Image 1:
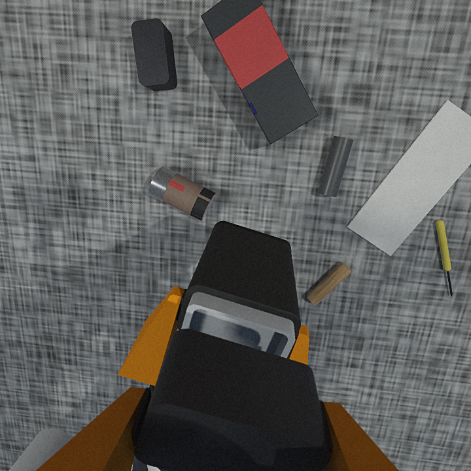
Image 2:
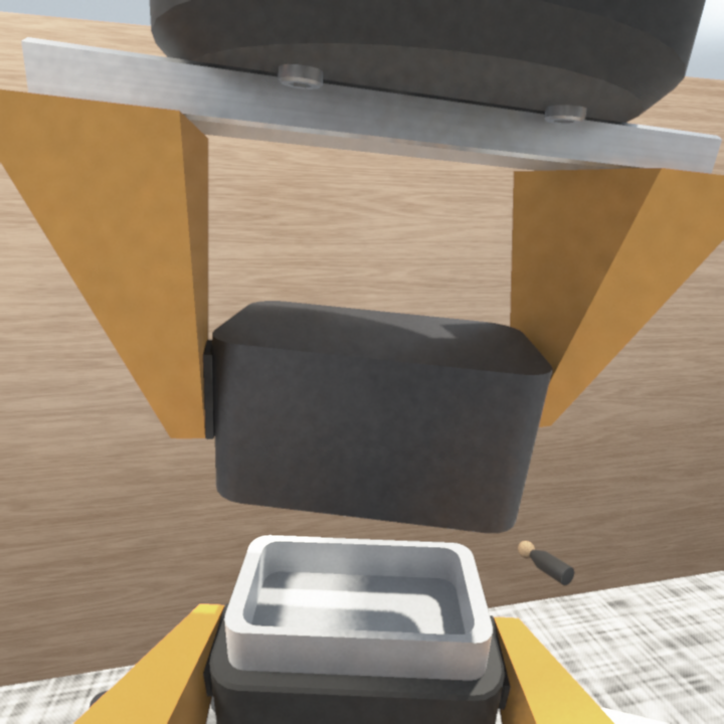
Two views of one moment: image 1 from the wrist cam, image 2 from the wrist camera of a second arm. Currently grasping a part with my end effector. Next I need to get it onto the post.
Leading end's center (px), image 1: [235, 373]
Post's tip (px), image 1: [235, 340]
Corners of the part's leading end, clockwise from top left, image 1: [176, 323], [318, 367], [285, 416], [156, 379]
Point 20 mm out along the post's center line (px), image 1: [229, 377]
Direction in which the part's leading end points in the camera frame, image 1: [0.05, -0.43, 0.90]
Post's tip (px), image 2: [359, 582]
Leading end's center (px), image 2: [367, 470]
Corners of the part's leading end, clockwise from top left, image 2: [255, 421], [491, 447], [523, 539], [205, 500]
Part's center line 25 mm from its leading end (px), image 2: [380, 349]
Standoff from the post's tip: 22 mm
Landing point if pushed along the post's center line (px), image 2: [364, 562]
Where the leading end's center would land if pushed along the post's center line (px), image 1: [240, 331]
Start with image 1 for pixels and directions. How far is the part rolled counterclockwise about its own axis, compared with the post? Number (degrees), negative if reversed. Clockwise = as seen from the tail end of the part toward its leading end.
-3
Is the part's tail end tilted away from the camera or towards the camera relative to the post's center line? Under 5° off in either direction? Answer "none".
none
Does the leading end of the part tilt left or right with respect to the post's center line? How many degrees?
Left, 3°
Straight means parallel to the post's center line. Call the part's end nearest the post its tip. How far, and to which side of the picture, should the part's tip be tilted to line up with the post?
3° to the right
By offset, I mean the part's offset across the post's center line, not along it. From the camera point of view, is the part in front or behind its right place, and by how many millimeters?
In front, 5 mm
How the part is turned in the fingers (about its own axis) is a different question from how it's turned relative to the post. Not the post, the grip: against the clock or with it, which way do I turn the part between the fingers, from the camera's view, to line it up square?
against
